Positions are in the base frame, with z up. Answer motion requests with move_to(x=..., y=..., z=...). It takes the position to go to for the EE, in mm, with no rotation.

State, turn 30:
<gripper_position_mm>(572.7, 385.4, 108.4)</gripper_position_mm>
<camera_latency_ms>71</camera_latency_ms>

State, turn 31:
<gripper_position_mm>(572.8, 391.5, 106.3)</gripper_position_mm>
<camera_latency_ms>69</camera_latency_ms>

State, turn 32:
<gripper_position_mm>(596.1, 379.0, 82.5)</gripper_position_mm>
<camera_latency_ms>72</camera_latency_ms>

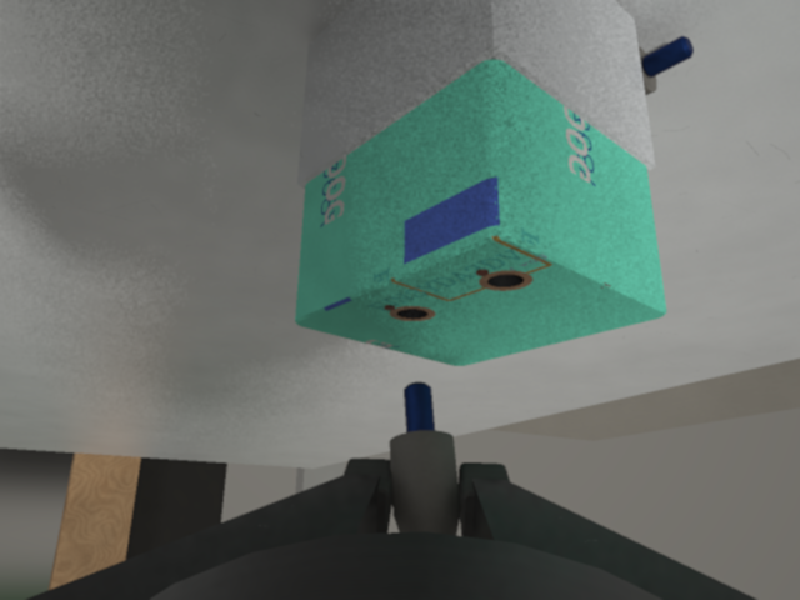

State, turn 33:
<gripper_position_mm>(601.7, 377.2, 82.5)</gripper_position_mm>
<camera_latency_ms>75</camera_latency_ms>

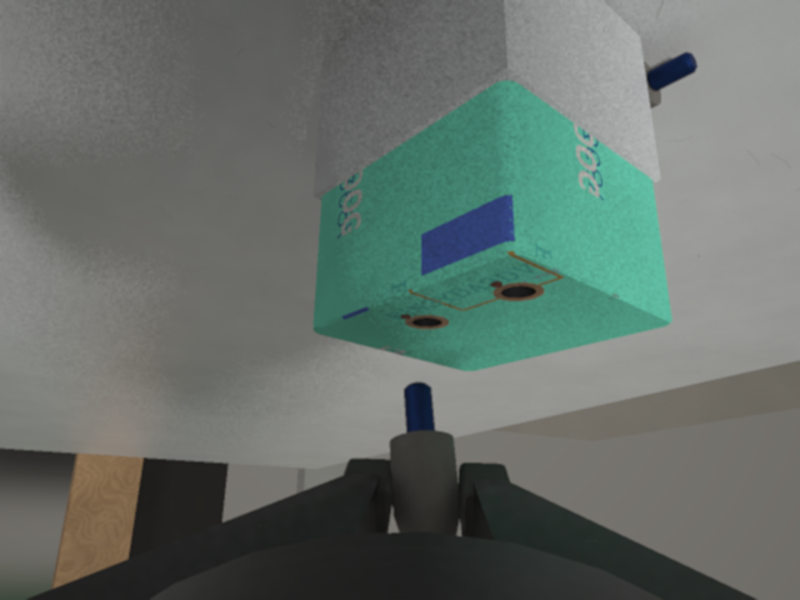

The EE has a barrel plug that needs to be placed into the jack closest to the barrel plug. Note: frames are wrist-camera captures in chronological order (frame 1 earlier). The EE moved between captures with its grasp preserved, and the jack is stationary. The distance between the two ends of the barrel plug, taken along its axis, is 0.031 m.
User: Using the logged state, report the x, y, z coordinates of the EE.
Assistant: (601.7, 377.2, 82.5)
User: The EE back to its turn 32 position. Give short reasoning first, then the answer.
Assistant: Now at (601.7, 377.2, 82.5)
Move by (-5.6, 1.8, 0.0)
x: 601.7 - 5.6 = 596.1
y: 377.2 + 1.8 = 379.0
z: 82.5 + 0.0 = 82.5
Answer: move_to(x=596.1, y=379.0, z=82.5)
